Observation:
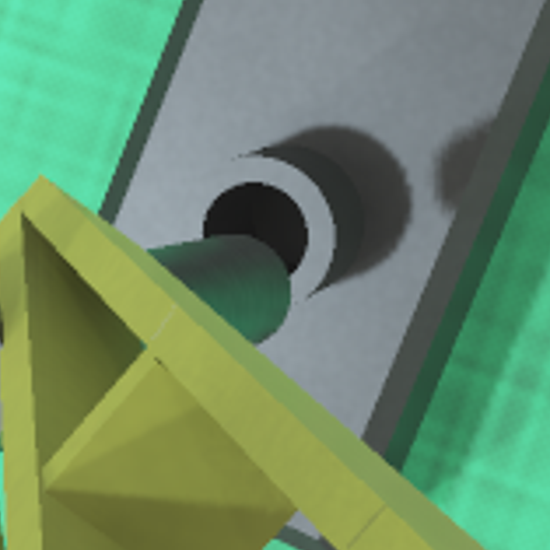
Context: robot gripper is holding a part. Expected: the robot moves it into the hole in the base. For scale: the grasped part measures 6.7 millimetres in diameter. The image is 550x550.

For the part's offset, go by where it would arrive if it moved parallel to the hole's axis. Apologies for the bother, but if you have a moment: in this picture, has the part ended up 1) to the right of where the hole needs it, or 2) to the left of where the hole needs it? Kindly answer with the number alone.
1
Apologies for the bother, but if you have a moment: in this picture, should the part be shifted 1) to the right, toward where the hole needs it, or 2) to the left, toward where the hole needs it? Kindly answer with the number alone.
2
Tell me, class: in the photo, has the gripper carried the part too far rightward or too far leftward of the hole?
It has carried it too far rightward.
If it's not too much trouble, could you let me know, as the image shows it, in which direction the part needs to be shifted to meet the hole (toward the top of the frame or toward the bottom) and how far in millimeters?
Toward the top of the frame, 1.2 mm
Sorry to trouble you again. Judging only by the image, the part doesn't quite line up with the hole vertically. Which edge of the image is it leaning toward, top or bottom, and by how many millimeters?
Bottom, 1.2 mm
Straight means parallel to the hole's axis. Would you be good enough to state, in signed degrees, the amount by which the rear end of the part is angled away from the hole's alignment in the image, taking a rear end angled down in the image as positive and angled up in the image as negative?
-3°
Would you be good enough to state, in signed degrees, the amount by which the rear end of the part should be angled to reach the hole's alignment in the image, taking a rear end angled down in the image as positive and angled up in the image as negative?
+3°
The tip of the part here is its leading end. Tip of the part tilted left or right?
Left
